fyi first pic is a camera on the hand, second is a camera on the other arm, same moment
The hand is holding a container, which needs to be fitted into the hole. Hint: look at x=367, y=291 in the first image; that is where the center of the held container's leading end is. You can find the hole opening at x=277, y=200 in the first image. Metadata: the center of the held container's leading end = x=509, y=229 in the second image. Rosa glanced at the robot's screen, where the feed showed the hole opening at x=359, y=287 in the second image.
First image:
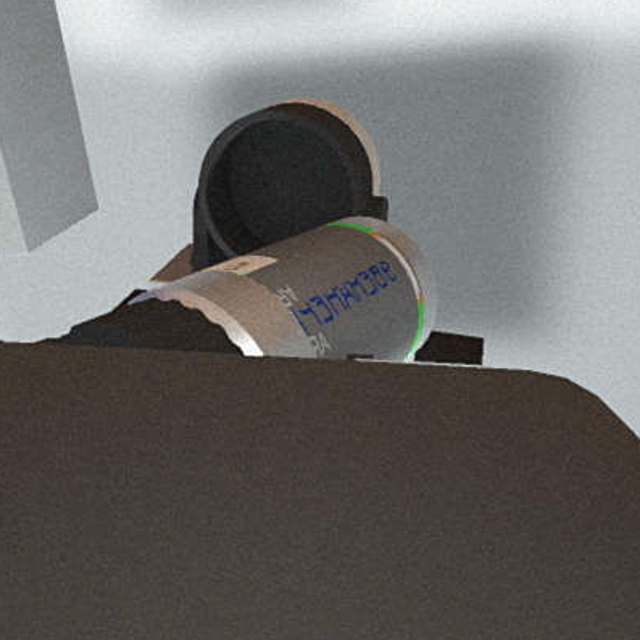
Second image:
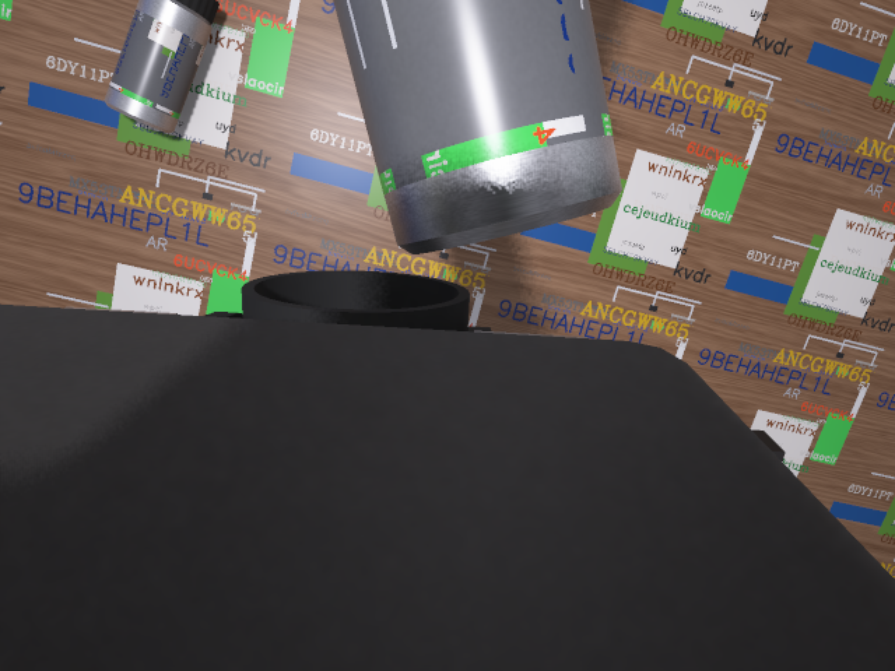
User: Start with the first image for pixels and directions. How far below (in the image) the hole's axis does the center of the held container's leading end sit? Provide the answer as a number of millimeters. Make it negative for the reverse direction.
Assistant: 17.0
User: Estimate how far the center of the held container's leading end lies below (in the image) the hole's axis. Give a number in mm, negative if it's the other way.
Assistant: 17.0
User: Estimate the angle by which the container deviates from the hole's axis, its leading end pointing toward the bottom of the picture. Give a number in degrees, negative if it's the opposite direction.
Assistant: 3.3
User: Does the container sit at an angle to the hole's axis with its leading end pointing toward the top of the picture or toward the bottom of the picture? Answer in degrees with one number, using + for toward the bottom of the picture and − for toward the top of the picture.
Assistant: 3.3
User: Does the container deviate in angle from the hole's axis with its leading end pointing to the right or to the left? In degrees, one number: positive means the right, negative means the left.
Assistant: 16.7
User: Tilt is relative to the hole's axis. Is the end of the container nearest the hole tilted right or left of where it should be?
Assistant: right
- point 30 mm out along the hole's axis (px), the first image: x=236, y=233
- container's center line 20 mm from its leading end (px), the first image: x=326, y=315
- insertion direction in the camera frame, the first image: [0.26, -0.44, 0.86]
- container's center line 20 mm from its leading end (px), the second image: x=481, y=104
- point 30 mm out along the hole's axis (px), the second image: x=361, y=128
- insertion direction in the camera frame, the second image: [-0.05, 0.97, 0.25]
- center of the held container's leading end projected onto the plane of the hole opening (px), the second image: x=502, y=313
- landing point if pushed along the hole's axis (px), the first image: x=377, y=271
